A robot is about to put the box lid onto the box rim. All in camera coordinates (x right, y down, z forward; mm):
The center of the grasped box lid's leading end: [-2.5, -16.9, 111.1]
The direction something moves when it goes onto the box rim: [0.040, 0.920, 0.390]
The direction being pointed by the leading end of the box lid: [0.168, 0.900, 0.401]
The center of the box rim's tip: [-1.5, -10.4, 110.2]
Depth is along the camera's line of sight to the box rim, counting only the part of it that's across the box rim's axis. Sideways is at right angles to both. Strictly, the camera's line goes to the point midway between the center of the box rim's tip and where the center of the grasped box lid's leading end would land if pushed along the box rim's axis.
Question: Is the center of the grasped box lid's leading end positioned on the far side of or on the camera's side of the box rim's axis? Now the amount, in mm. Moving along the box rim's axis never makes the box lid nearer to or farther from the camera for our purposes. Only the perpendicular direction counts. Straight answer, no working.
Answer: far side, 3.4 mm
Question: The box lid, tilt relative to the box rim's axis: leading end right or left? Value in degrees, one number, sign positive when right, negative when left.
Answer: 7.4
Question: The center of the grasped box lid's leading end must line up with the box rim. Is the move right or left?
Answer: right
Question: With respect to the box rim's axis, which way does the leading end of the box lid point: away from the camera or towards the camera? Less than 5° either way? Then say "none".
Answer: none
